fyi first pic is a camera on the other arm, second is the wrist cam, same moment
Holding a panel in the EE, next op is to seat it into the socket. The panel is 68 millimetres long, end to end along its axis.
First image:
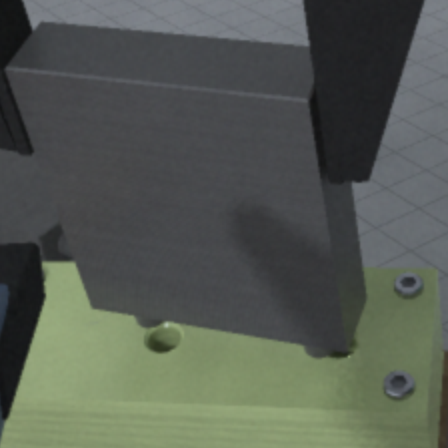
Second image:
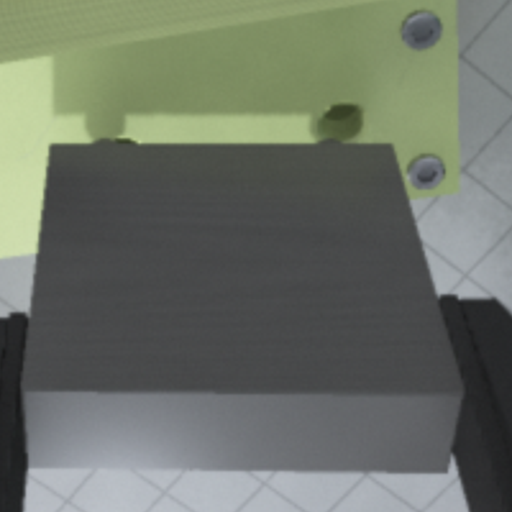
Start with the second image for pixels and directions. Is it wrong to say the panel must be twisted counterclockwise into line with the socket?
No
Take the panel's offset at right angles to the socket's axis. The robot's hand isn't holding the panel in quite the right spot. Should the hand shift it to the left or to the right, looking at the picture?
It should shift it to the right.
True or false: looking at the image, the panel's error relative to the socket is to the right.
False
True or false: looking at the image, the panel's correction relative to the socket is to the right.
True
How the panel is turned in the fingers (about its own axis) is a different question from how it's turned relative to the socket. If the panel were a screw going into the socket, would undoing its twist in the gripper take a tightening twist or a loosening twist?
It would take a loosening twist of 3 degrees.
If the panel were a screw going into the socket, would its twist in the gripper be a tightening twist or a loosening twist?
It would be a tightening twist of 3 degrees.
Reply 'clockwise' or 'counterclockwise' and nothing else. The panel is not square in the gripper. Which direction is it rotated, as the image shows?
clockwise
